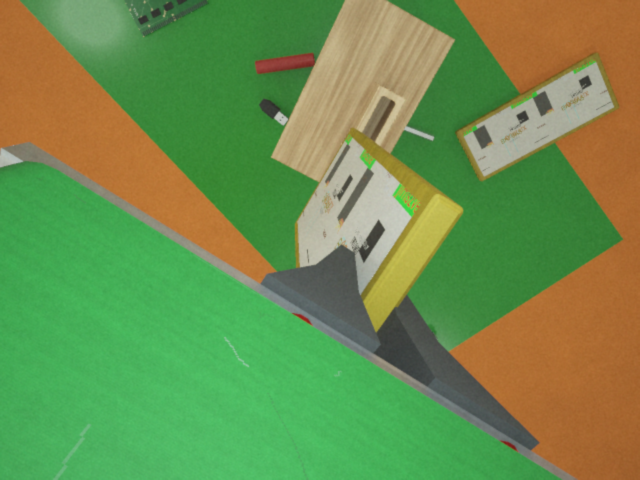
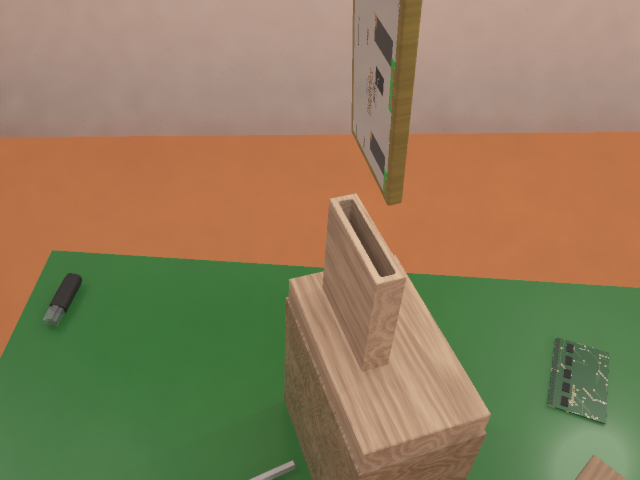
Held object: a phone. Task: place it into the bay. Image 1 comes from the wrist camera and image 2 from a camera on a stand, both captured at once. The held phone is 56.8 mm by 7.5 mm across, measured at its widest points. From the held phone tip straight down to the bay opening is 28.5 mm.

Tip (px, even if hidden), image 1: (328, 180)
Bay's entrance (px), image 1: (362, 147)
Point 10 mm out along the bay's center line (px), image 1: (363, 151)
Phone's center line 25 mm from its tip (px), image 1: (332, 192)
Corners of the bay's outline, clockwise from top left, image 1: (382, 94), (396, 102), (344, 197), (331, 190)
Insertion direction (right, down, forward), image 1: [0.07, -0.34, 0.94]
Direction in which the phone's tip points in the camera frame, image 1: [-0.06, -0.33, 0.94]
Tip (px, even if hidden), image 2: (375, 166)
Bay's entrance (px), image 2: (365, 235)
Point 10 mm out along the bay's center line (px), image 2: (367, 220)
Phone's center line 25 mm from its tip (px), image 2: (377, 128)
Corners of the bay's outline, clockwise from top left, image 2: (338, 201), (352, 198), (396, 273), (380, 277)
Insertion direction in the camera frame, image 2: [-0.05, 0.71, 0.70]
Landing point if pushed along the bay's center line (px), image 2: (369, 208)
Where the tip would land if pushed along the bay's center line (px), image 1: (331, 169)

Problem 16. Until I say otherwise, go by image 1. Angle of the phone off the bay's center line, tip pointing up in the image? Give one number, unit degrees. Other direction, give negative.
-1

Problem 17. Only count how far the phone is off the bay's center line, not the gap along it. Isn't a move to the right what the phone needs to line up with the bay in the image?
Yes

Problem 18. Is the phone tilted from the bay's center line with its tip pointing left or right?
Left

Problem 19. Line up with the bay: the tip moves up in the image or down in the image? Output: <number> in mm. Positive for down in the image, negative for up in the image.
-11.9

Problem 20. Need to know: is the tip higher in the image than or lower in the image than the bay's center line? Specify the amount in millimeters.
11.9 mm lower

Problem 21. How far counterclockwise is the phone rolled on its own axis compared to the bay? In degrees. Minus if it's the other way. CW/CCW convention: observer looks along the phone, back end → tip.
-3

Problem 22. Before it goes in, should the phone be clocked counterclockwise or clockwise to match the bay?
counterclockwise

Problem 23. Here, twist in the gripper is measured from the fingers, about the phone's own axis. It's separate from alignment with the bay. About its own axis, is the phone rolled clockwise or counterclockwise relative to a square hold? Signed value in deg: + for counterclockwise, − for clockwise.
3
